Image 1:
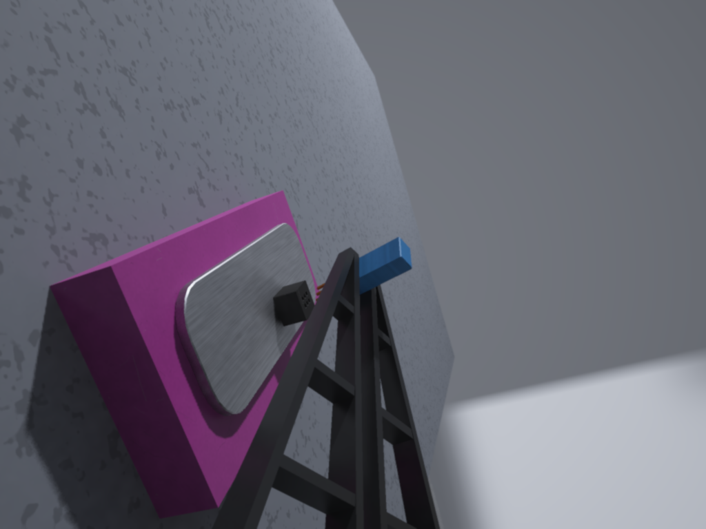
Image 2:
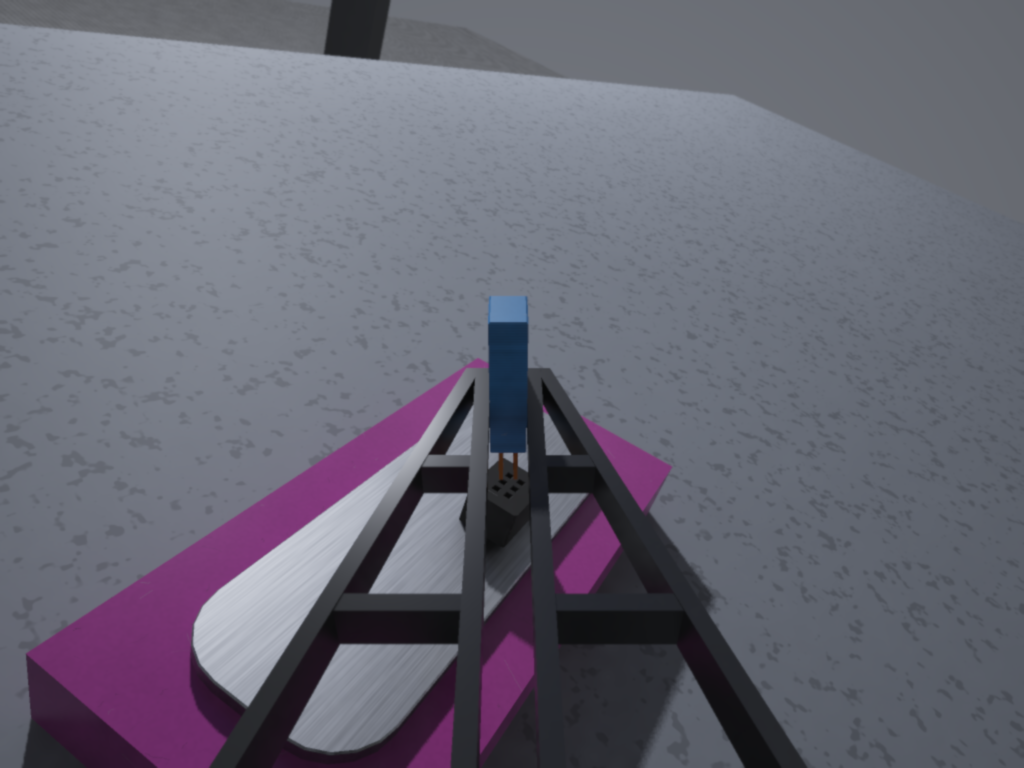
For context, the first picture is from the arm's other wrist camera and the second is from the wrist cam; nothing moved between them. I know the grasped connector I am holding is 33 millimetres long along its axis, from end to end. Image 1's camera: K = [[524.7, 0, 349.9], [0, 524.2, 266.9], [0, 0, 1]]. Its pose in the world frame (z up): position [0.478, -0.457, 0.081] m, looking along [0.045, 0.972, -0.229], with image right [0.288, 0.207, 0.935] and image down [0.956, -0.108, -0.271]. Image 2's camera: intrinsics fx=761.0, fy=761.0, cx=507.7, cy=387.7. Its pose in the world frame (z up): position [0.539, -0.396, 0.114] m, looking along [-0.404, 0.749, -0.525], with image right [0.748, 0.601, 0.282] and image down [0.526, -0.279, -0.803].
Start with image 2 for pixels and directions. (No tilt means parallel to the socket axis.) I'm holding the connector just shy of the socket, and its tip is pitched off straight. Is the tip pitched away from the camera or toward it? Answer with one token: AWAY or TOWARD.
AWAY

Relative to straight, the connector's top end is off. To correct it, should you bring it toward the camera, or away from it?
away

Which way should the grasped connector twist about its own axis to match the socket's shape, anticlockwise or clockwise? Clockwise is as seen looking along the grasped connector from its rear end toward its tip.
Clockwise

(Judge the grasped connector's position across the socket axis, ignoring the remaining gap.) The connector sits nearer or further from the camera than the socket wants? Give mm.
Nearer, 2.5 mm.

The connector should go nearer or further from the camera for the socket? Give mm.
Further, 2.5 mm.

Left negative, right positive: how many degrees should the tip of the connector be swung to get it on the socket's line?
-15°

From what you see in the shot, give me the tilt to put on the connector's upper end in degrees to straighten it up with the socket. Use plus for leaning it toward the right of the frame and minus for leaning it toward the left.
15°
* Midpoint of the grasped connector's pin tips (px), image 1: (319, 296)
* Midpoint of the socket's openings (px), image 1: (306, 299)
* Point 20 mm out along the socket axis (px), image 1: (363, 283)
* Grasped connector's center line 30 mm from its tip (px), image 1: (398, 256)
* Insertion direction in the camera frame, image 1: [-0.93, 0.27, 0.23]
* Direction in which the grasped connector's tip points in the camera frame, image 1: [-0.80, 0.42, 0.43]
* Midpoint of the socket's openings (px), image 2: (508, 485)
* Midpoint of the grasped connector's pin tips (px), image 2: (508, 468)
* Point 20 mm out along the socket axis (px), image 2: (541, 399)
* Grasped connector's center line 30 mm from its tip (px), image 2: (508, 323)
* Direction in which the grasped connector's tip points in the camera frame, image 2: [0.00, 0.81, 0.58]
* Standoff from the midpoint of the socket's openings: 5.5 mm
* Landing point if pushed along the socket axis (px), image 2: (499, 491)
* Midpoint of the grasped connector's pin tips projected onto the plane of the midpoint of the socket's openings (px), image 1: (303, 301)
